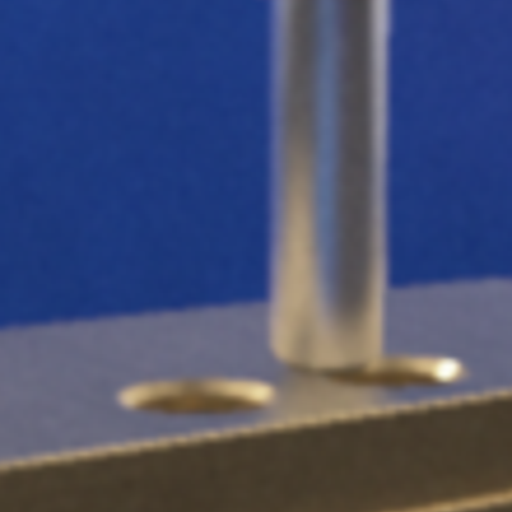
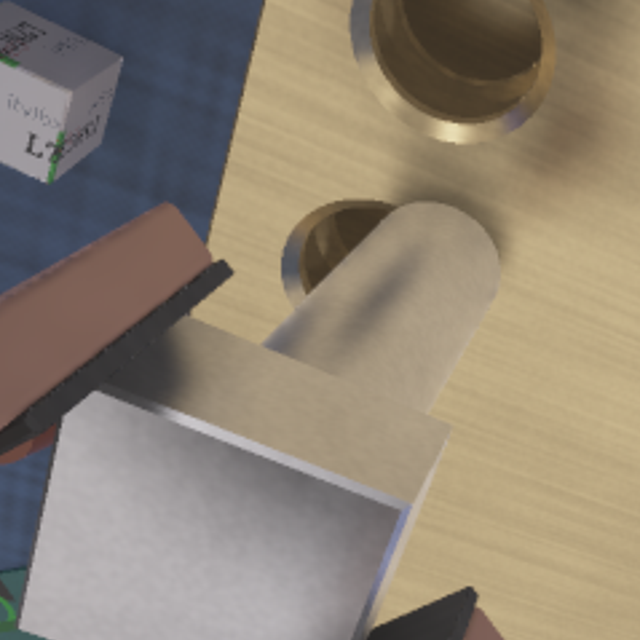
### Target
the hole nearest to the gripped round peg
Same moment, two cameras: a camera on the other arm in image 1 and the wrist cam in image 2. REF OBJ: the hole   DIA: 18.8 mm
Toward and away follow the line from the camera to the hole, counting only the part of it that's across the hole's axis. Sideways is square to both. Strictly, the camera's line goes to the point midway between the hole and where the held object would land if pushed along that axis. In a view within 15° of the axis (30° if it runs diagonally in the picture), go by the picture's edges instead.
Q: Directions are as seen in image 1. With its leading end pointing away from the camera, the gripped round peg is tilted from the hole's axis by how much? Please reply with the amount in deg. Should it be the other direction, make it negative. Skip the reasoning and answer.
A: 6

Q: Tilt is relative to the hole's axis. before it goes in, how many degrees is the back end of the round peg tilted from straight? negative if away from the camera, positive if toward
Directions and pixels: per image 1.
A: +6°

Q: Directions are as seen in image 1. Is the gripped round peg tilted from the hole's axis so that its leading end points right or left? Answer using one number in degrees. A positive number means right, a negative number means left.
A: 0

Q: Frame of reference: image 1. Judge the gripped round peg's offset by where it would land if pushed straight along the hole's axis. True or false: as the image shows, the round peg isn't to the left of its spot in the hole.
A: False

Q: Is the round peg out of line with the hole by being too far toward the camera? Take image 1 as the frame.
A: No

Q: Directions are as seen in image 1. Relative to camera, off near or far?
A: Far
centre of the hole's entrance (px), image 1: [390, 371]
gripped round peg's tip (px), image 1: [327, 363]
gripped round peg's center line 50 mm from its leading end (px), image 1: [330, 12]
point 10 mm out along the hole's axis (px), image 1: [391, 302]
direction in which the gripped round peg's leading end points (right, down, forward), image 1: [0.00, 0.93, 0.36]
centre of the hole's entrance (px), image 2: [374, 284]
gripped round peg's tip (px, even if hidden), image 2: [439, 260]
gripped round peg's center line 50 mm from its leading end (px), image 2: [292, 454]
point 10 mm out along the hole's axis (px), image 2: [355, 321]
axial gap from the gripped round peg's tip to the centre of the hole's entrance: 1 mm
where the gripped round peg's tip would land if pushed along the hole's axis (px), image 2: [440, 258]
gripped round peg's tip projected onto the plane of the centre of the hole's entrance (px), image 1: [327, 369]
